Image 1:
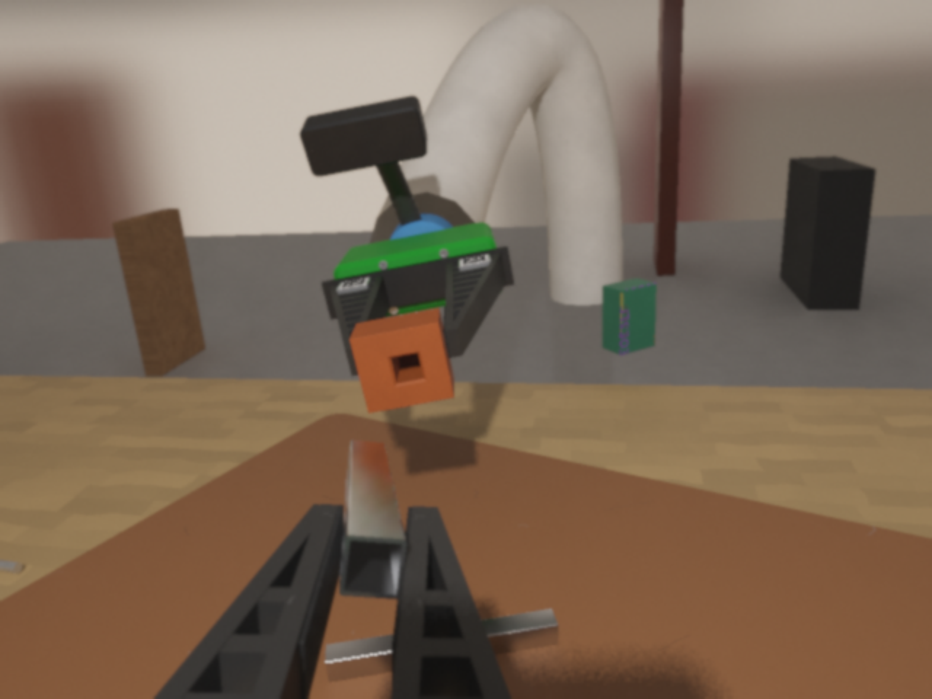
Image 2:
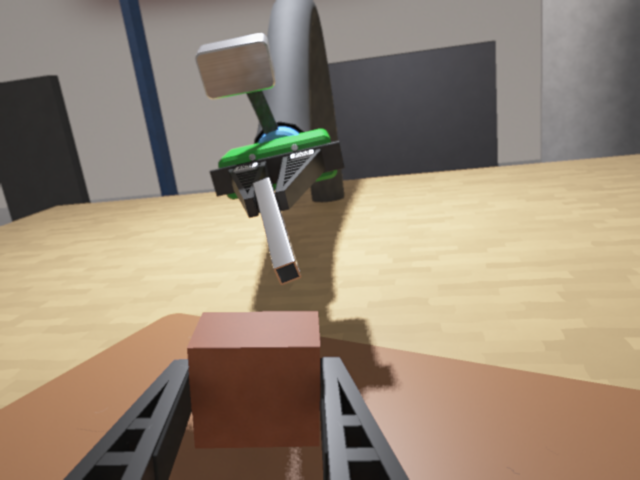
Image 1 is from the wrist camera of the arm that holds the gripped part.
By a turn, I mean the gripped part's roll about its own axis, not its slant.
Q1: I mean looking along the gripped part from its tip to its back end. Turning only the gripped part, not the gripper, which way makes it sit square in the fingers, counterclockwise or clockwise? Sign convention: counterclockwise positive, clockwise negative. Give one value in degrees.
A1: -5

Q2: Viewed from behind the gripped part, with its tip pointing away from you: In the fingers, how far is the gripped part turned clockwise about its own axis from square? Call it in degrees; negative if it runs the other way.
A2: 5
